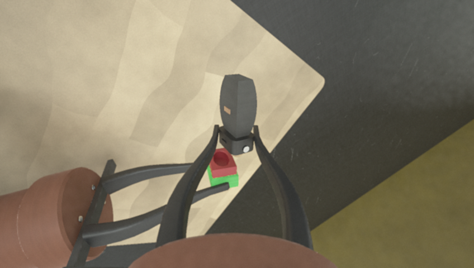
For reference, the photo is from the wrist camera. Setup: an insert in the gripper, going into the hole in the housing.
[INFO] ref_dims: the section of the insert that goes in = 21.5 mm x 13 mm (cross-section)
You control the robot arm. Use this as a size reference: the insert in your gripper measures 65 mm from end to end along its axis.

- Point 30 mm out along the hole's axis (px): (220, 129)
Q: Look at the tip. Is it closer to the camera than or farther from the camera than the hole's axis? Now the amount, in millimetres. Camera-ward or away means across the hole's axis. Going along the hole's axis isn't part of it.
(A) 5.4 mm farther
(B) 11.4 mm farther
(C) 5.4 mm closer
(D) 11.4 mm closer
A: C
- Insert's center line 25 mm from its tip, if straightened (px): (235, 127)
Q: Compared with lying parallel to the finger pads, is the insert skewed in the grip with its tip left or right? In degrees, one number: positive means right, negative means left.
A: -1
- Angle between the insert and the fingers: 94 degrees
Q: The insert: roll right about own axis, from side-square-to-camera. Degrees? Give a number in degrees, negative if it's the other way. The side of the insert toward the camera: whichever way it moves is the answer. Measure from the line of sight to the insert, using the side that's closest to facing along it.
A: 31
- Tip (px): (235, 152)
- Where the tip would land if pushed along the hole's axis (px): (235, 161)
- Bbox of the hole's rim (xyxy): [213, 150, 229, 165]
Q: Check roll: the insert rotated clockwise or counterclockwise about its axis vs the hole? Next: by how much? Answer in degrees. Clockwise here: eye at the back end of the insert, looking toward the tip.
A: 14 degrees counterclockwise
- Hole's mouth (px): (221, 157)
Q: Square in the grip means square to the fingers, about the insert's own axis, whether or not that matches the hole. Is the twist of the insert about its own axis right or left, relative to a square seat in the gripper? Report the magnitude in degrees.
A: 30 degrees right
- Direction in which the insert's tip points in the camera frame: [-0.04, 0.88, 0.47]
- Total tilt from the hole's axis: 4 degrees
